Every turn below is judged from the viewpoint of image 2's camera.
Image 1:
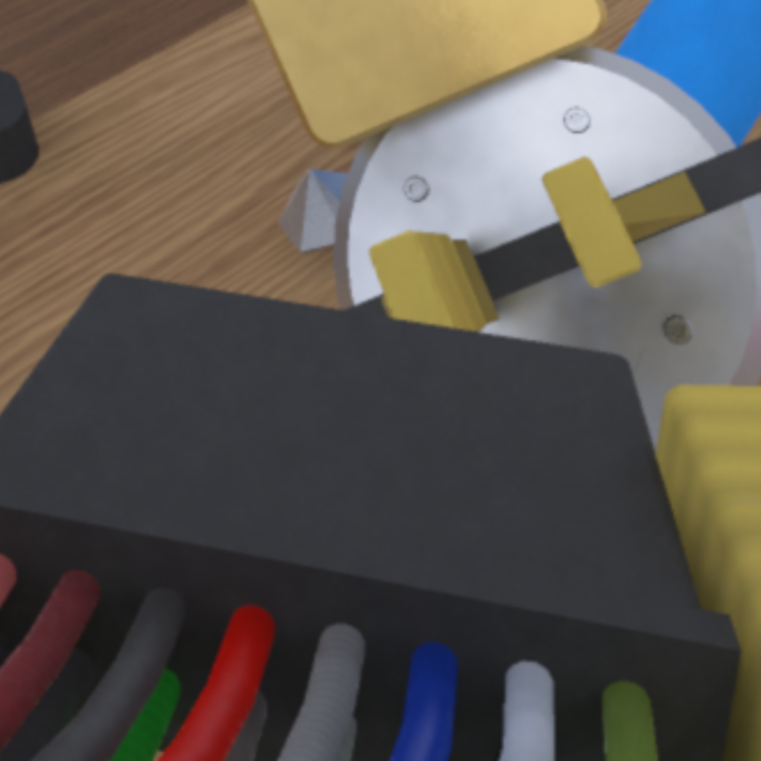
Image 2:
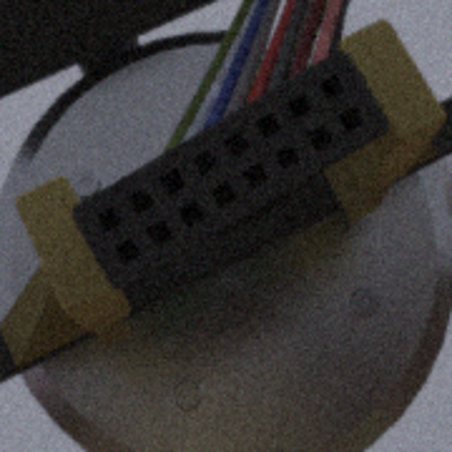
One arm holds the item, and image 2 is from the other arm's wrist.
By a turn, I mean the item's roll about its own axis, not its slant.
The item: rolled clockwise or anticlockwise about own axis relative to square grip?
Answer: Anticlockwise
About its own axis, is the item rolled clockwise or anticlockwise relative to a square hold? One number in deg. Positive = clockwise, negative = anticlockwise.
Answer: -4
